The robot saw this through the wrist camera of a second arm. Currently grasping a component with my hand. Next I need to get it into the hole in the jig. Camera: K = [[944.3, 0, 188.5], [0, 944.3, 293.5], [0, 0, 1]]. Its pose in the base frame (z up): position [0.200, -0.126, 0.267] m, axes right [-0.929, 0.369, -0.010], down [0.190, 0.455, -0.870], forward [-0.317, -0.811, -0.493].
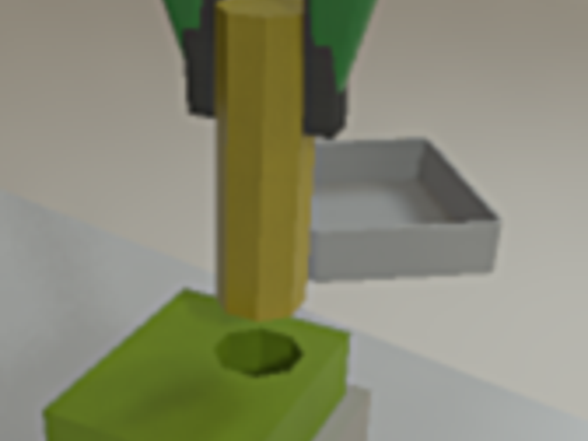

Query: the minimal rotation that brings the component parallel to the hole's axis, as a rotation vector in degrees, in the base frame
[0, 0, 0]

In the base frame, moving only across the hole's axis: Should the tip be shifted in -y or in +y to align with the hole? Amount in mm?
0.0 mm

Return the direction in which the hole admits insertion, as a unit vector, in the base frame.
[0.00, 0.00, -1.00]
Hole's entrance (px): (258, 351)
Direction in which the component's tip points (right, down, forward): [0.01, 0.87, 0.49]
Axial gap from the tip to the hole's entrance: 15.4 mm
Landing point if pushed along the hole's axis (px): (258, 351)
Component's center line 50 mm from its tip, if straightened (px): (266, 96)
